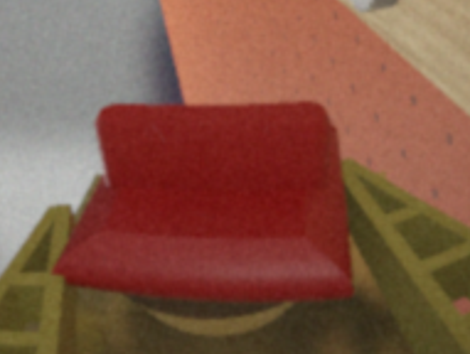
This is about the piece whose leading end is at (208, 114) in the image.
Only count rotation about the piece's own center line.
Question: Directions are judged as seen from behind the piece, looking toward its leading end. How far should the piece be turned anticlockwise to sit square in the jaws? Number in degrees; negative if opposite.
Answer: -17
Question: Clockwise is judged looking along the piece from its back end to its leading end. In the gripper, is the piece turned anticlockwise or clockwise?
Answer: Anticlockwise
